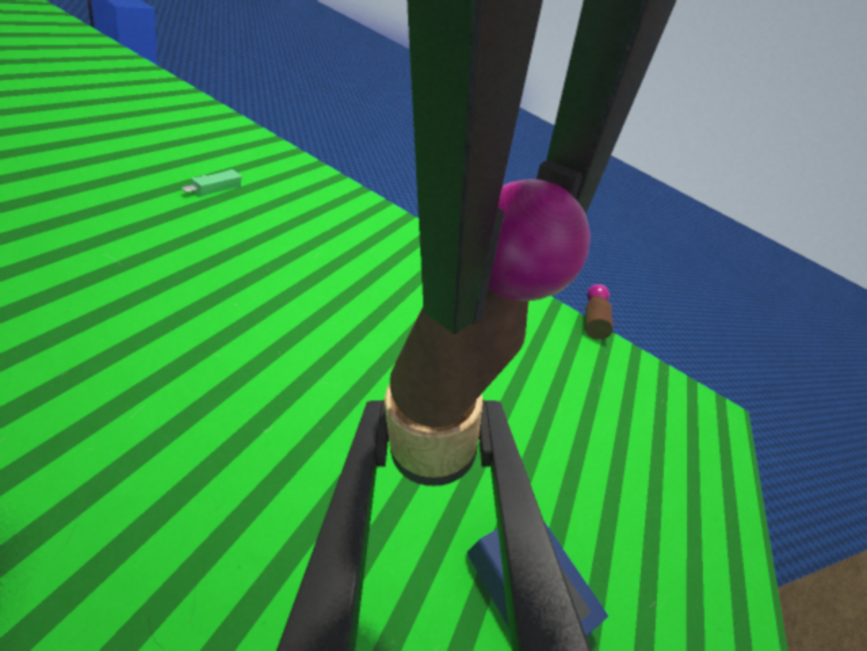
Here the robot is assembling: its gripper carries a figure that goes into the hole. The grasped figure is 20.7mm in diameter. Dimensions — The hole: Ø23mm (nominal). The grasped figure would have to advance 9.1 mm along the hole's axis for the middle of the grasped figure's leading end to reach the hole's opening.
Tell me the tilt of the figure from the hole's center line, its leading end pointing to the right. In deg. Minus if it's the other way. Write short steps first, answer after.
Leading end at (430, 387)
50 mm back along its center line: (522, 248)
If it were straight, that would be at (428, 195)
The difference has a component of 90.2 px to the right
At about 6.04 px/mm, that's 90.2 / 6.04 = 14.9 mm
Its back end leans asin(14.9 / 50) = 17° that way, so its leading end points to the left
=> -17
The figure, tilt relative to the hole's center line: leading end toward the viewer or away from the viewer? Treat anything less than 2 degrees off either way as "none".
Away
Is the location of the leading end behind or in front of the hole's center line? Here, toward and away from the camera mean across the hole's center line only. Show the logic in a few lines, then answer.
Leading end at (430, 387), hole at (433, 395)
Gap along the axis ≈ 9.1 mm
Pushed straight in, it lands at (430, 410)
Its miss has a component of 14.9 px toward the viewer
Scale that way ≈ 3.03 px/mm
Offset = 14.9 / 3.03 = 4.9 mm
=> In front
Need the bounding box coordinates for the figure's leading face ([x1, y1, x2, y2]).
[390, 352, 467, 426]
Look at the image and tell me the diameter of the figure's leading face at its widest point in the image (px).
81 px
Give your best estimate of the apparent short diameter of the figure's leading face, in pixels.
69 px
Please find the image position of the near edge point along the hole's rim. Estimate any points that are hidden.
(433, 432)
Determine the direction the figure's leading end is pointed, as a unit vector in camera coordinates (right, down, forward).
[-0.30, 0.55, 0.78]
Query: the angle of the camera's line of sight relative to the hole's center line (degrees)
40 degrees
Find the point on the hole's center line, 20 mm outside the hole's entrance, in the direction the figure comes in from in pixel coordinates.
(433, 341)
